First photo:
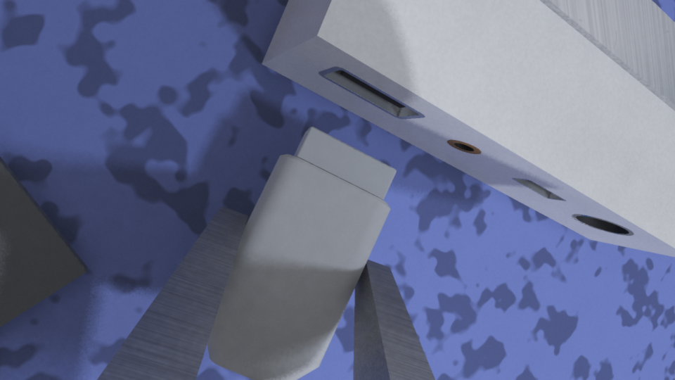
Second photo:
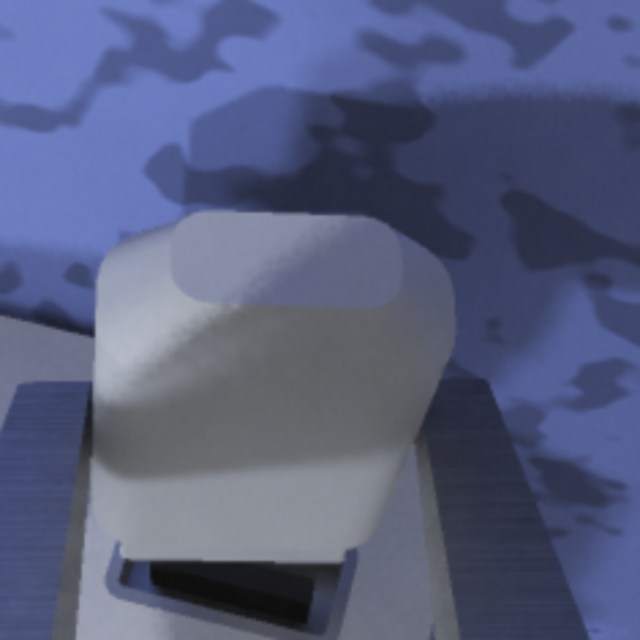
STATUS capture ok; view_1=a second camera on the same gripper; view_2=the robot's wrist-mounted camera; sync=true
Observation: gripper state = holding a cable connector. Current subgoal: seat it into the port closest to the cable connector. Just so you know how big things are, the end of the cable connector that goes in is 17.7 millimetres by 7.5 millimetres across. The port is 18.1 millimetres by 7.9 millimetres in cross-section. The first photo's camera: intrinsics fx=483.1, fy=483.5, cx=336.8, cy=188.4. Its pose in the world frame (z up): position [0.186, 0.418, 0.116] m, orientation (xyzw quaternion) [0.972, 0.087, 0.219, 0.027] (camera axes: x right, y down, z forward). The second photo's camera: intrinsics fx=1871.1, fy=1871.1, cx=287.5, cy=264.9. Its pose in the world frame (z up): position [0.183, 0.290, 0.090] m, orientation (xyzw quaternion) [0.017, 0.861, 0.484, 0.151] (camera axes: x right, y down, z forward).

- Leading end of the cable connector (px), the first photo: [350, 150]
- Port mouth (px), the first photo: [371, 94]
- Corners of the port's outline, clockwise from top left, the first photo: [323, 75], [341, 69], [420, 114], [398, 116]
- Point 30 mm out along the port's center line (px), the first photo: [312, 244]
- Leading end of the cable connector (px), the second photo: [232, 517]
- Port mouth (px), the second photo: [232, 568]
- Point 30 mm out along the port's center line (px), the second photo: [236, 420]
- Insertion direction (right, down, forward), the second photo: [-0.04, 0.49, 0.87]
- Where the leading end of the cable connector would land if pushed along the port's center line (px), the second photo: [230, 566]
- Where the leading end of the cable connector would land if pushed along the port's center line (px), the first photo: [372, 95]
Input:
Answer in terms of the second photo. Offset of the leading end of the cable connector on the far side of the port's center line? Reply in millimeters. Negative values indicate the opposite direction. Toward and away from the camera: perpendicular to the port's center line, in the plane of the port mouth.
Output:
0.1
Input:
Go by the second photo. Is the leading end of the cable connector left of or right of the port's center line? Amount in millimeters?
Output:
Left, 0.1 mm
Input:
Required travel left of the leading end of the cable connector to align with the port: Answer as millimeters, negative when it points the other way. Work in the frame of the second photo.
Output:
-0.1
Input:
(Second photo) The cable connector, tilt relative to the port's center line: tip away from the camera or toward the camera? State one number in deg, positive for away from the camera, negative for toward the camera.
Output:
1
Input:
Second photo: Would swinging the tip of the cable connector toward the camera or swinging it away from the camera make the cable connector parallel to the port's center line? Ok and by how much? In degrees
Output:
Toward, 1°
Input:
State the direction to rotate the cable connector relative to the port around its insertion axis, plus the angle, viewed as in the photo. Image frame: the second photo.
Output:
clockwise, 15°
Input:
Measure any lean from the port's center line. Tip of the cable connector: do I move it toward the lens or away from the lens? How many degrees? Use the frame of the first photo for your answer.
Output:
Toward the lens, 2°
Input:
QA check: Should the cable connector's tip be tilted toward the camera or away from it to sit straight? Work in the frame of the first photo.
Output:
The tip should be tilted 2° toward the camera.
